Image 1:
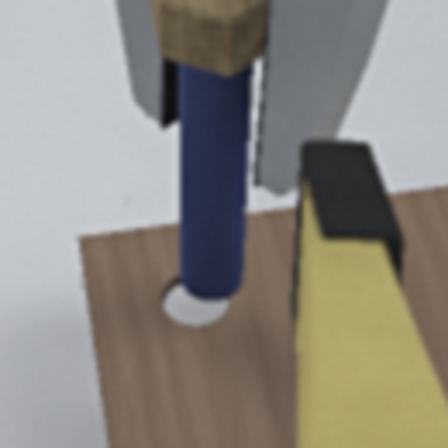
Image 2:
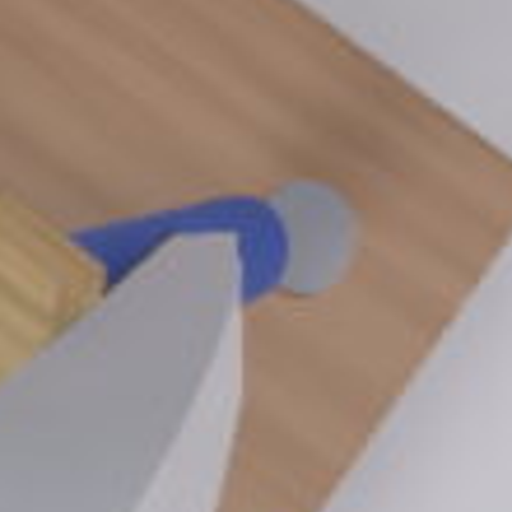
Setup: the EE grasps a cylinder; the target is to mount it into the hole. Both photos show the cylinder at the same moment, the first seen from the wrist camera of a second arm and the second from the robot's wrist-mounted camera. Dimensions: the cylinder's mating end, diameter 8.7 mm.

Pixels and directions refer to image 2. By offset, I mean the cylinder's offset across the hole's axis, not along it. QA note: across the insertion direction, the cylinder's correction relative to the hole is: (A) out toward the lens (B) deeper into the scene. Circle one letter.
A
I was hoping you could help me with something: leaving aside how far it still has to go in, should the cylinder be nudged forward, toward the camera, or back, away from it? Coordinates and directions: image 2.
forward
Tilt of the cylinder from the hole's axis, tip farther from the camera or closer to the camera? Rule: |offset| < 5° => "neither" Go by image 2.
neither
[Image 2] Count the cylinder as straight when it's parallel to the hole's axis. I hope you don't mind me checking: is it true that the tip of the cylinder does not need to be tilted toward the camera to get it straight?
Yes
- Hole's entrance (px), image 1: x=195, y=297
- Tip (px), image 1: x=211, y=276
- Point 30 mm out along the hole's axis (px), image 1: x=190, y=155
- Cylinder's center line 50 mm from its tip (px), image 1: x=218, y=9
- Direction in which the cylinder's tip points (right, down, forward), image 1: [-0.01, 0.61, 0.80]
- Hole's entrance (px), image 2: x=300, y=238
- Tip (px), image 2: x=236, y=249
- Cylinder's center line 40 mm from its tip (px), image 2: x=40, y=308
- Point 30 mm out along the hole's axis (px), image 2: x=190, y=275
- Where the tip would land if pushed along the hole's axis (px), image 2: x=263, y=241
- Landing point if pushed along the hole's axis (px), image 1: x=212, y=309
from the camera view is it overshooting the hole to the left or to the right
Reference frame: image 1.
to the right
